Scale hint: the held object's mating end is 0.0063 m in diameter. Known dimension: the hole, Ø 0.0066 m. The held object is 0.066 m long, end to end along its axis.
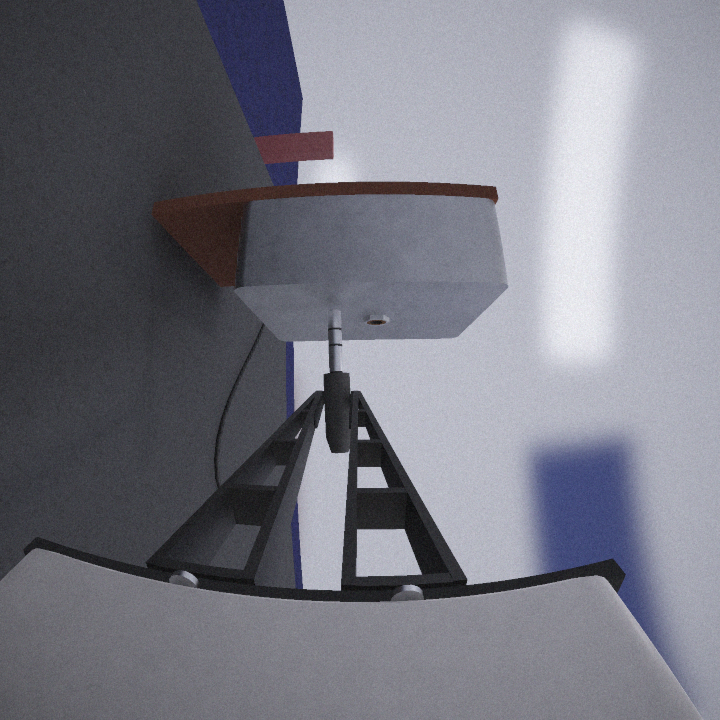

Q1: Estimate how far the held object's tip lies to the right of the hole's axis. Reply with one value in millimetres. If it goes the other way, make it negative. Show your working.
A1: Tip at (334, 310), hole at (376, 322)
Gap along the axis ≈ 0.2 mm
Pushed straight in, it lands at (334, 309)
Its miss has a component of 42.0 px to the left
Scale that way ≈ 2.01 px/mm
Offset = 42.0 / 2.01 = 20.9 mm
=> -20.9
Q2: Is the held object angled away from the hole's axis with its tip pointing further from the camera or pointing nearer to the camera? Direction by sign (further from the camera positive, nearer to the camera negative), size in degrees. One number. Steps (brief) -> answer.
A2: If it were straight, the held object would be seen about 73° from end-on
It's seen about 74° from end-on
Its tail end leans 74 - 73 = 1° further from the camera, so its tip points nearer to the camera
=> -1
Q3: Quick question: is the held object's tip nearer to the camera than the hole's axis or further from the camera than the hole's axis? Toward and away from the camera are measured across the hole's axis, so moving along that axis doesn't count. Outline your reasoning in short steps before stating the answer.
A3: Tip at (334, 310), hole at (376, 322)
Gap along the axis ≈ 0.2 mm
Pushed straight in, it lands at (334, 309)
Its miss has a component of 13.3 px nearer to the camera
Scale that way ≈ 0.56 px/mm
Offset = 13.3 / 0.56 = 23.8 mm
=> nearer
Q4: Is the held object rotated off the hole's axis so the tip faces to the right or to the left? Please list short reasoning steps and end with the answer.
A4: Tip at (334, 310)
50 mm back along its center line: (338, 418)
If it were straight, that would be at (334, 418)
The difference has a component of 3.2 px to the right
At about 2.22 px/mm, that's 3.2 / 2.22 = 1.4 mm
Its tail end leans asin(1.4 / 50) = 2° that way, so its tip points to the left
=> left
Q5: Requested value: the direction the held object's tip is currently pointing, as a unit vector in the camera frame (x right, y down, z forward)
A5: [-0.05, -0.99, 0.14]
